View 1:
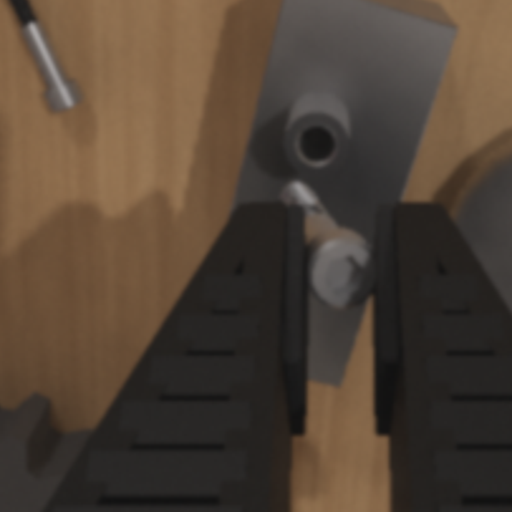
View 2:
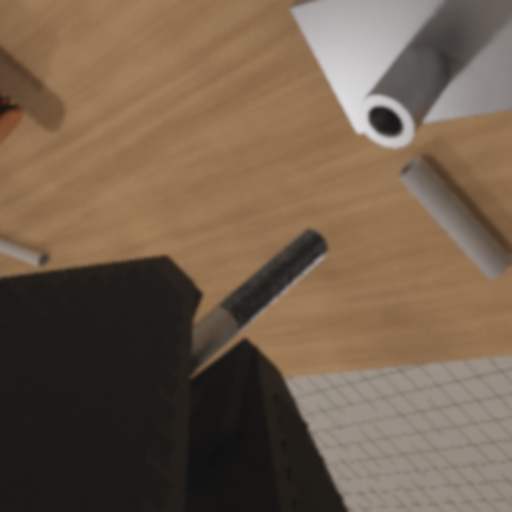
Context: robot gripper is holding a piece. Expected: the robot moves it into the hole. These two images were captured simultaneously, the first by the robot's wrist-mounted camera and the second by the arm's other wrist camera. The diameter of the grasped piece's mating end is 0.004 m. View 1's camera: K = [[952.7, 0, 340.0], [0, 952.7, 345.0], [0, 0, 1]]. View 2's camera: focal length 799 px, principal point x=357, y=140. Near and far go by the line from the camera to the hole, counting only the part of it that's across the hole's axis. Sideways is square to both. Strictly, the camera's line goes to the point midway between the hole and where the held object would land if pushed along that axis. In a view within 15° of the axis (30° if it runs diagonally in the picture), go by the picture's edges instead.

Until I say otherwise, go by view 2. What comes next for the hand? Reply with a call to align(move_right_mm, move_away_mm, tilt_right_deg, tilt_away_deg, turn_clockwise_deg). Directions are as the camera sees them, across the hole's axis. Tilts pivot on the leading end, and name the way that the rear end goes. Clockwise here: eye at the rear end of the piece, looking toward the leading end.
align(-1.9, -0.2, 11, -1, 0)
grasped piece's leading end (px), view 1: x=296, y=199
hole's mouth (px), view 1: x=316, y=144
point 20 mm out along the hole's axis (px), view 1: x=312, y=188
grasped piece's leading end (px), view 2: x=316, y=241
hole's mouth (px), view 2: x=385, y=122
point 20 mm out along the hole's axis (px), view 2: x=316, y=215
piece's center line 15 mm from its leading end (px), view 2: x=228, y=318
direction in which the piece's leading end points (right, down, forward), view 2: [0.60, -0.47, 0.64]
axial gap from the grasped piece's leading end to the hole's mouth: 22.9 mm
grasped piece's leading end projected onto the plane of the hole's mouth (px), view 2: x=395, y=130
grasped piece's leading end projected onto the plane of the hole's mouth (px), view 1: x=303, y=148
